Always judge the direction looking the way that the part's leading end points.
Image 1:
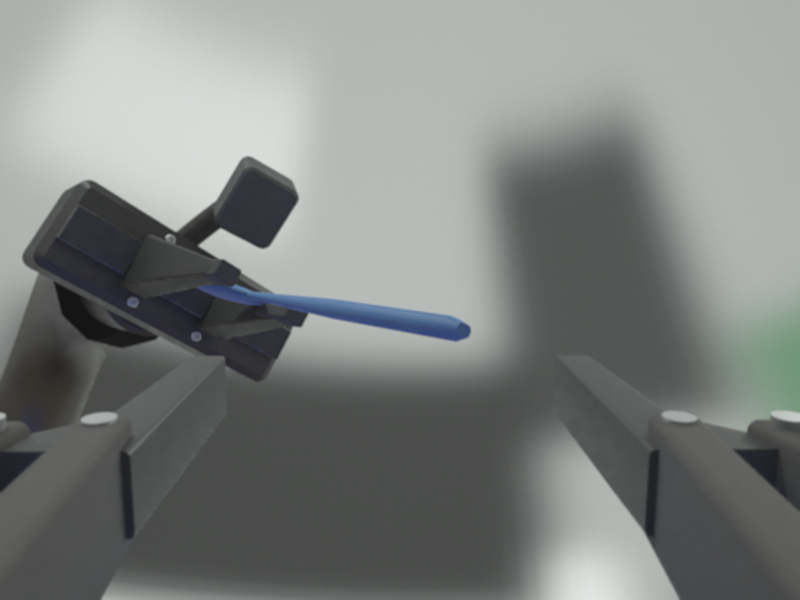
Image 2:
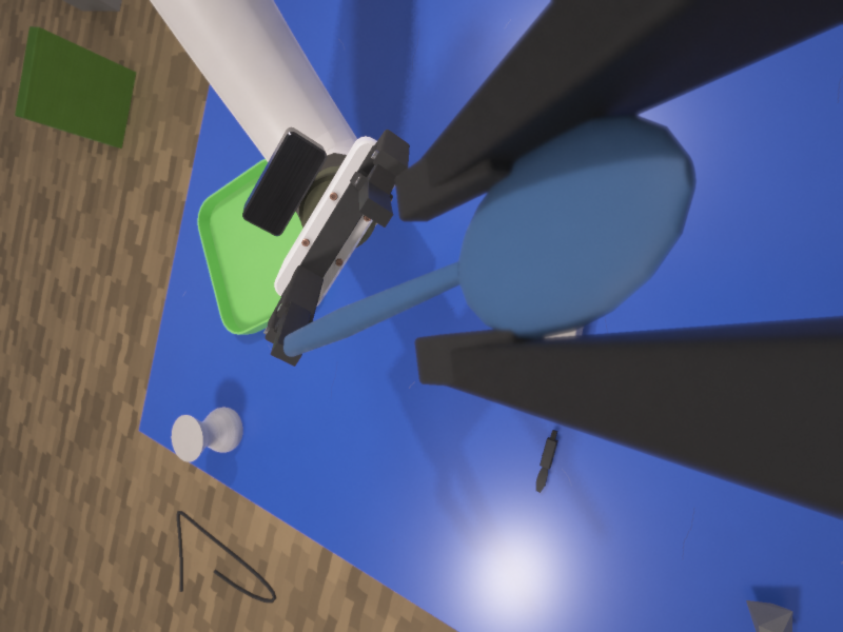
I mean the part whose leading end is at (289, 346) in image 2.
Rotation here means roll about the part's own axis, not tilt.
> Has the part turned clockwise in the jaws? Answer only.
yes
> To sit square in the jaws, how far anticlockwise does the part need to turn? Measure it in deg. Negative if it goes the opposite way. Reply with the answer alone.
10
